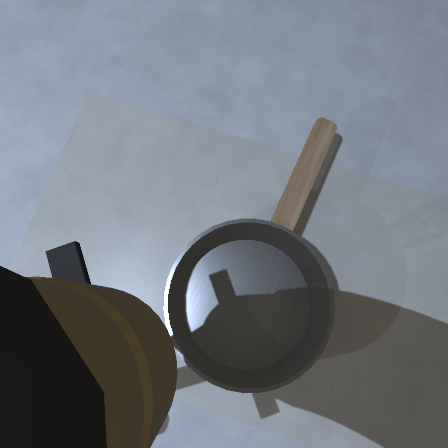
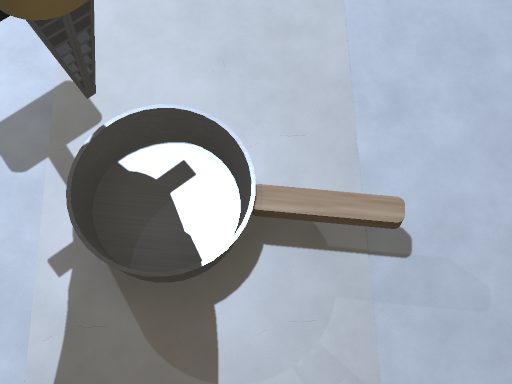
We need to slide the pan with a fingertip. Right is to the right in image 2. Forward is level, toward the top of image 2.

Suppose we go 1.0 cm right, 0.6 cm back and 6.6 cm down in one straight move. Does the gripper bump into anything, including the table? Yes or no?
Yes
